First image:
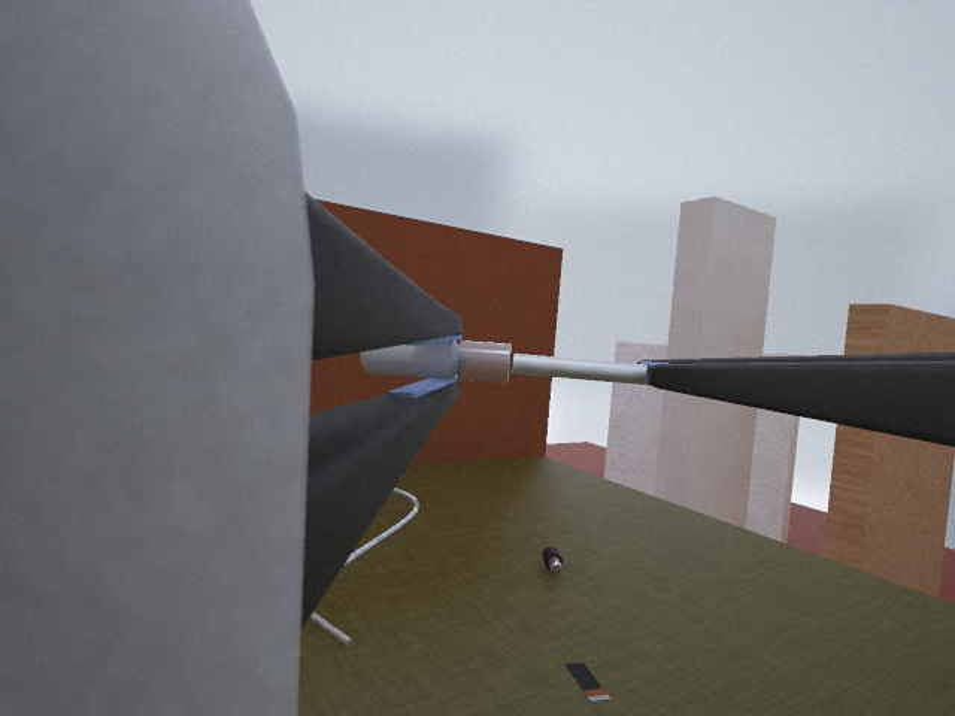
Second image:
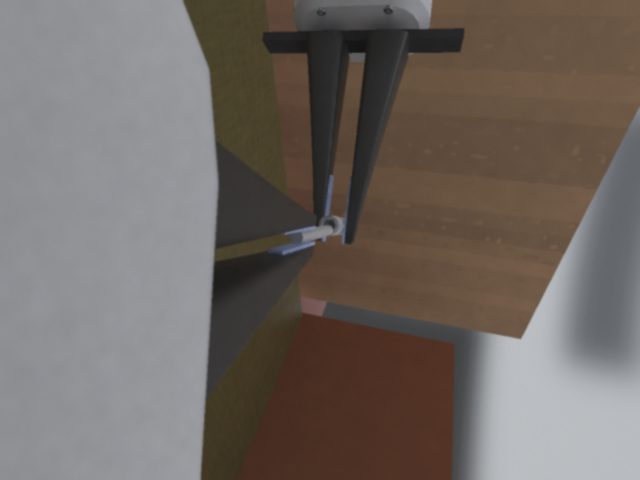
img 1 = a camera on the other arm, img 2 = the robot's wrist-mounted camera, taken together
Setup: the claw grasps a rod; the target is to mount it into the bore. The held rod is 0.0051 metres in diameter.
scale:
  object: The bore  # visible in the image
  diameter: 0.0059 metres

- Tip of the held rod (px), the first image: (512, 363)
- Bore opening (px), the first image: (509, 363)
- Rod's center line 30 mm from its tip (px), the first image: (632, 373)
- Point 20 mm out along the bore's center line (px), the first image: (591, 369)
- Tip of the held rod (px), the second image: (327, 230)
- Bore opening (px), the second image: (328, 225)
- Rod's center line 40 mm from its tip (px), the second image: (302, 235)
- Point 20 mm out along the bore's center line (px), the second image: (318, 225)
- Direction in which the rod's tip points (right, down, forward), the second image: [0.25, -0.07, 0.97]
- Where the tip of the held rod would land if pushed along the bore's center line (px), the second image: (328, 230)
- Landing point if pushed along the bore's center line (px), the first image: (509, 363)
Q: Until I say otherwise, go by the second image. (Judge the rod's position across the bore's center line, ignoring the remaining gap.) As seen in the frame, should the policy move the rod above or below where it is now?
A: Above
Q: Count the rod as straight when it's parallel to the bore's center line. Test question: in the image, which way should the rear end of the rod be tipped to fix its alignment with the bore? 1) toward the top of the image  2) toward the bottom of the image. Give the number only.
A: 1
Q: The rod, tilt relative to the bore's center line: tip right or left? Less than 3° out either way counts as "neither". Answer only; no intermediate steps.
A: neither
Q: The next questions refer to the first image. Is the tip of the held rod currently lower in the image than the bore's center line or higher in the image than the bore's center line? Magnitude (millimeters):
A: Higher, 0.1 mm
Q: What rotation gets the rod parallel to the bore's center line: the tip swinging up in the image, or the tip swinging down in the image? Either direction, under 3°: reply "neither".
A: neither
